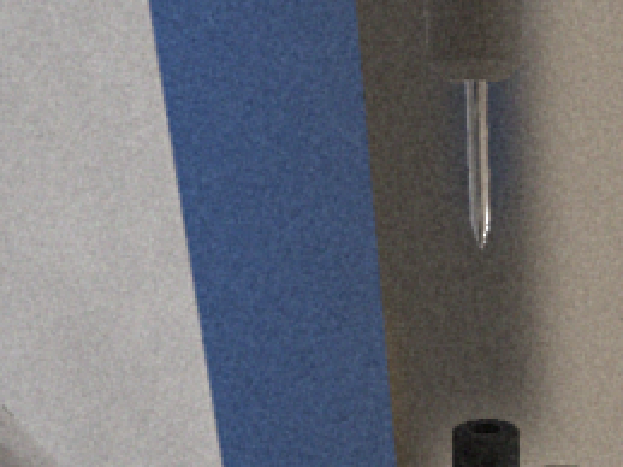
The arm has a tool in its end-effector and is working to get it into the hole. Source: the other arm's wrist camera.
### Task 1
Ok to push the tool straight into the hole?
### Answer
Yes. It's lined up and straight, so slide it straight in.
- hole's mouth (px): (485, 428)
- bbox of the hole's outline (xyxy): [469, 423, 501, 434]
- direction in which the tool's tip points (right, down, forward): [0.03, 0.97, 0.26]
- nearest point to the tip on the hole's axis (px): (481, 249)
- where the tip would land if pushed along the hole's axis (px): (485, 428)
